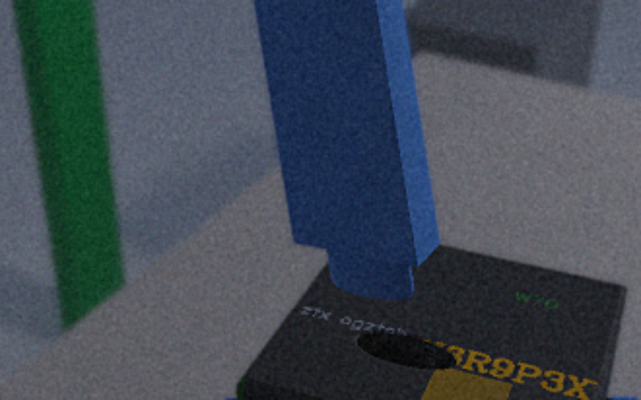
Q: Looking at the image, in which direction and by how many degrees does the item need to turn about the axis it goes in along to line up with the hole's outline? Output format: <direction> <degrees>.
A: counterclockwise 10
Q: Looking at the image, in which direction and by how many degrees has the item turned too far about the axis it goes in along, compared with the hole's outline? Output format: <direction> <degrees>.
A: clockwise 10
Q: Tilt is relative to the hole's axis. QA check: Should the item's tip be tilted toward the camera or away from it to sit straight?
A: The tip should be tilted 3° away from the camera.
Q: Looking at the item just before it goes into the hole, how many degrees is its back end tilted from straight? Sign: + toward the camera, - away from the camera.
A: -3°
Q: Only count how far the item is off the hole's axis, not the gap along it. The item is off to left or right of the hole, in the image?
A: Left
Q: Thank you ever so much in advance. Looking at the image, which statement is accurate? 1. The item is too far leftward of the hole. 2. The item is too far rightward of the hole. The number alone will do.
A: 1
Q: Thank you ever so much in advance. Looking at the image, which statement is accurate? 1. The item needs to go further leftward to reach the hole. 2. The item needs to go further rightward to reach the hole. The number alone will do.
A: 2
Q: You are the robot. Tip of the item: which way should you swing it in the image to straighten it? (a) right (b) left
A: b
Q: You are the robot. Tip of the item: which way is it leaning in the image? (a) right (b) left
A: a
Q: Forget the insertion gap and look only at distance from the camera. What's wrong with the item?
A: Too close to the camera.
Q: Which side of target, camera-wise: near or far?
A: Near.
